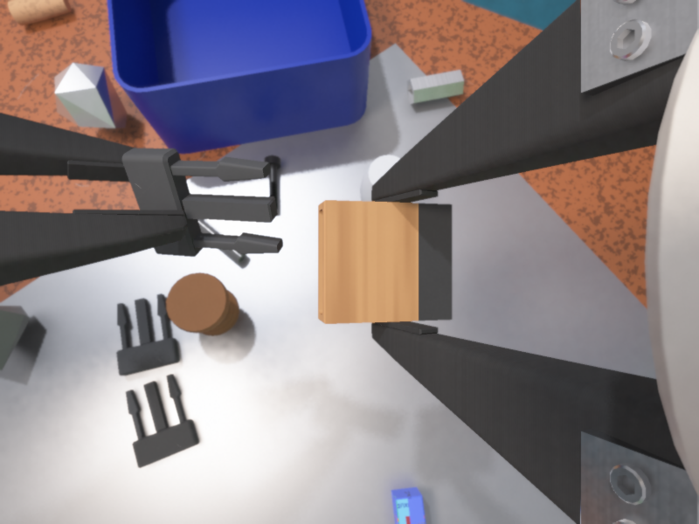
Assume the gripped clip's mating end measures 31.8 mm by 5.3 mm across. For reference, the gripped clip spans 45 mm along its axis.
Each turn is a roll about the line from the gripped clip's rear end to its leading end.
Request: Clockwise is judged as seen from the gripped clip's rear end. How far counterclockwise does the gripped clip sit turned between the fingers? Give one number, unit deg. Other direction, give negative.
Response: 30
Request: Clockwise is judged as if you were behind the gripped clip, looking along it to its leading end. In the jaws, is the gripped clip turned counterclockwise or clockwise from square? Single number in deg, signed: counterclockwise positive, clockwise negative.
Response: 30
